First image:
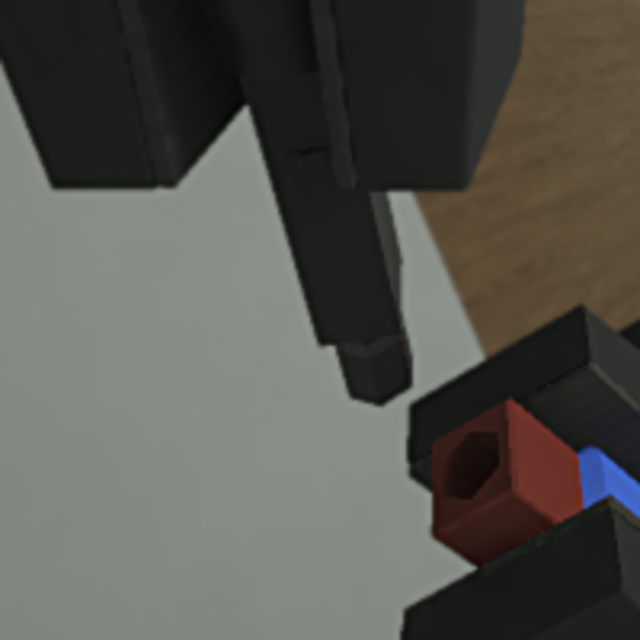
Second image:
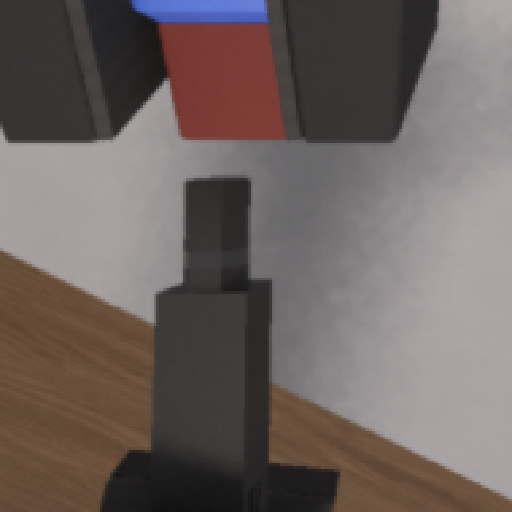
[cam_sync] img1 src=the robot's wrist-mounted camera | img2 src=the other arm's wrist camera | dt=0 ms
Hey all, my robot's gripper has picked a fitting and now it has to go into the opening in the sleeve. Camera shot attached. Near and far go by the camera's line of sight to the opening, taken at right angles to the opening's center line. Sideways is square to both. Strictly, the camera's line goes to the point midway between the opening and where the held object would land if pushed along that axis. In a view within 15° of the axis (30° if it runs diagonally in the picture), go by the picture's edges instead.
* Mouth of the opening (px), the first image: x=470, y=464
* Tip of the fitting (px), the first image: x=382, y=379
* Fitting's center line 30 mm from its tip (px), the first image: x=313, y=108
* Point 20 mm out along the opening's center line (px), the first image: x=312, y=344
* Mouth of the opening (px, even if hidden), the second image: x=254, y=115
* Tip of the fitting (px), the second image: x=217, y=178
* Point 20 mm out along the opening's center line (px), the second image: x=284, y=298
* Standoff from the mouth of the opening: 8 mm
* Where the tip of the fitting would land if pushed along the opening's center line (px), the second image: x=203, y=99
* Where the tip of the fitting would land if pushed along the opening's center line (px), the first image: x=442, y=426
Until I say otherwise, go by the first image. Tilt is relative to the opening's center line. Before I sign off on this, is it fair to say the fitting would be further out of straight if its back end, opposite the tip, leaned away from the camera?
No
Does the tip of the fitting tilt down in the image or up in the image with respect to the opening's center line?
Down
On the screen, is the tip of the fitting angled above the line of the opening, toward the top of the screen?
No
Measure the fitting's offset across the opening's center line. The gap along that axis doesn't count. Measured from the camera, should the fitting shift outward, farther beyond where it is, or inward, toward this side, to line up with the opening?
Inward
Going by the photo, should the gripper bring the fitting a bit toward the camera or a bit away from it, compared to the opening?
A bit toward the camera, 6 mm.
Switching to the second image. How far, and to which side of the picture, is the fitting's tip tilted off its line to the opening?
10° to the right
